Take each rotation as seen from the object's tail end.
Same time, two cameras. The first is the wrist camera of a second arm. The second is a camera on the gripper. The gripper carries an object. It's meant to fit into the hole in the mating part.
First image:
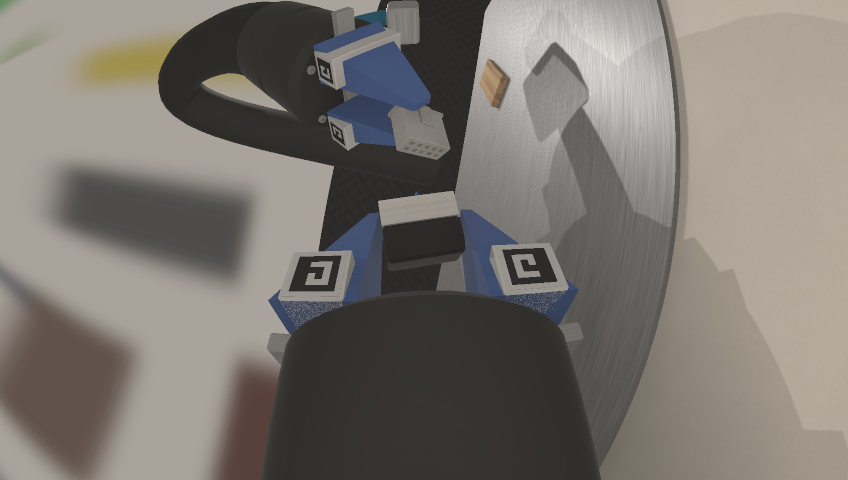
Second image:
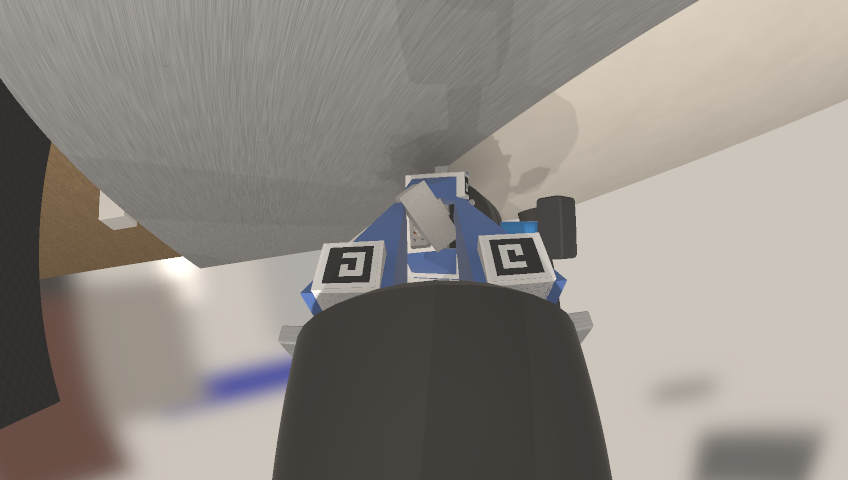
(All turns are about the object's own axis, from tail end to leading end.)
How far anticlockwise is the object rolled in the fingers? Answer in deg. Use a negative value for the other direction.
32

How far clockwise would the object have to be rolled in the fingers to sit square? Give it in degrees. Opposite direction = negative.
32
